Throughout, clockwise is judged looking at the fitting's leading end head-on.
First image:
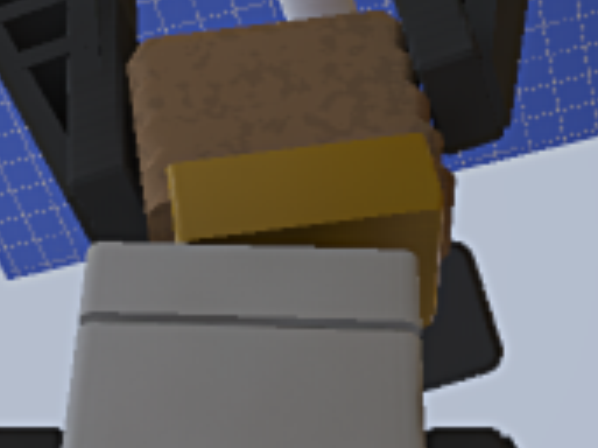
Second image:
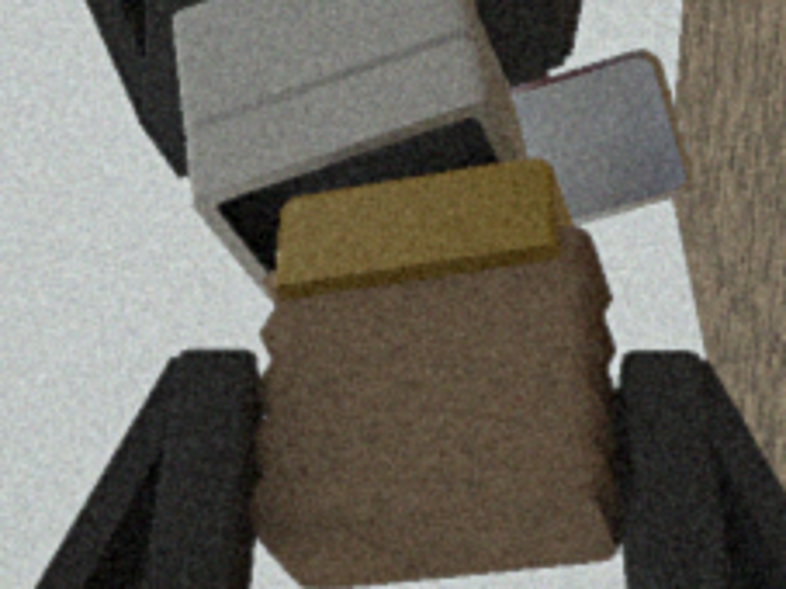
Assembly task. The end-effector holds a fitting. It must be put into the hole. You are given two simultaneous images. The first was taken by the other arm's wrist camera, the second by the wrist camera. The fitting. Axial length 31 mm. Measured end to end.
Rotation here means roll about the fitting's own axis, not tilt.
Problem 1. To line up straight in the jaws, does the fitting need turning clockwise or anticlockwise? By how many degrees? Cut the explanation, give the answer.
anticlockwise, 16°

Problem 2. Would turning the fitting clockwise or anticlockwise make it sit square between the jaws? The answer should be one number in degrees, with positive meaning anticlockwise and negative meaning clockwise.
+16
